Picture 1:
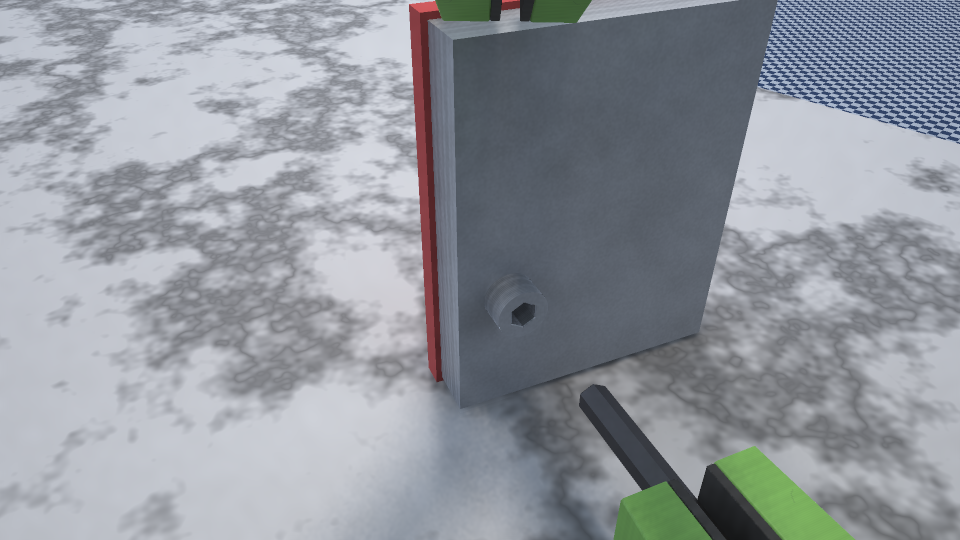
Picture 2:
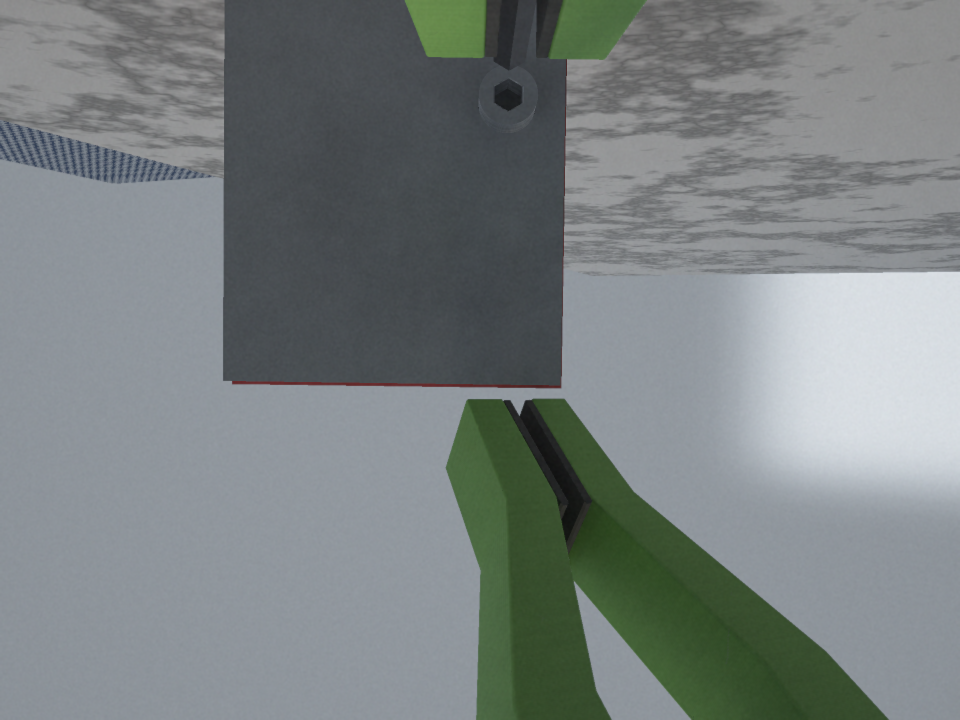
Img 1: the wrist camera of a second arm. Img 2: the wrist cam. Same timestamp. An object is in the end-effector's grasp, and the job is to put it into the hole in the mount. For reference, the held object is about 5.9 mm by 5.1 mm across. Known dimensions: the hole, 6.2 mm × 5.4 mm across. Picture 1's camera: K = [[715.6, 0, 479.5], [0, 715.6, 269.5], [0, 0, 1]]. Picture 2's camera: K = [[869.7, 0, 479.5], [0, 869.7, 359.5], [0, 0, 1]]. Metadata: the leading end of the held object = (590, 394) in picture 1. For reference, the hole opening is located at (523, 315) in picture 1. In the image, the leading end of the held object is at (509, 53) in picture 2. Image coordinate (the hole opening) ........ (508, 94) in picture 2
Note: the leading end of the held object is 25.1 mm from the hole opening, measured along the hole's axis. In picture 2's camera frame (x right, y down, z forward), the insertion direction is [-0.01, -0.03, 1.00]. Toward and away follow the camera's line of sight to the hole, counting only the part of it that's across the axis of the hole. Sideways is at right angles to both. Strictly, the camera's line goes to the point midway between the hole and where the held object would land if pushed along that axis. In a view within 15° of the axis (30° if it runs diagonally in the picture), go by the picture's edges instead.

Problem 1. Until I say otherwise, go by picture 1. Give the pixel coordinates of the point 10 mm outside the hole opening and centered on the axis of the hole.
(546, 345)

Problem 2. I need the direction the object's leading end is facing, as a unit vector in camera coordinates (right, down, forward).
[-0.40, -0.54, 0.74]

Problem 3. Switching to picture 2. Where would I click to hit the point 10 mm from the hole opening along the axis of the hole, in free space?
(510, 79)

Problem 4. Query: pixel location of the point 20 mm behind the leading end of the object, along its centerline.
(515, 6)

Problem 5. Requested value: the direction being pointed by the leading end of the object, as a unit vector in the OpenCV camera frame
[-0.01, -0.03, 1.00]

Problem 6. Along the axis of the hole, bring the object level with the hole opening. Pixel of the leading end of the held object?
(503, 95)

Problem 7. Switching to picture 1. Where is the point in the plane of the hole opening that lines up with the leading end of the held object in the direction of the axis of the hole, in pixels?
(527, 313)

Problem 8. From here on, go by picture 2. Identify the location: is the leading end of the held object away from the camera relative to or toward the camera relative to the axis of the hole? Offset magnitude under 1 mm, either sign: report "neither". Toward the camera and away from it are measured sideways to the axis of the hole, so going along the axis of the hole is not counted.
neither

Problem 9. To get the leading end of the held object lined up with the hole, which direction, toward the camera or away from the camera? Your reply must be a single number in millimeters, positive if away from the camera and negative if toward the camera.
+0.3

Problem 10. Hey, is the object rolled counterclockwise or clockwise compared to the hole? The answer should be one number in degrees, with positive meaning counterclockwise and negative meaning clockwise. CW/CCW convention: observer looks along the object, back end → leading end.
0

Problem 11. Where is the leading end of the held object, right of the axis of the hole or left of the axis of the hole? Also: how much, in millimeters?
left, 0.9 mm

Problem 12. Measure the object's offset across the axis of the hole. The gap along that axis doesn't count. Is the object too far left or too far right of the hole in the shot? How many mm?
Left, 0.9 mm
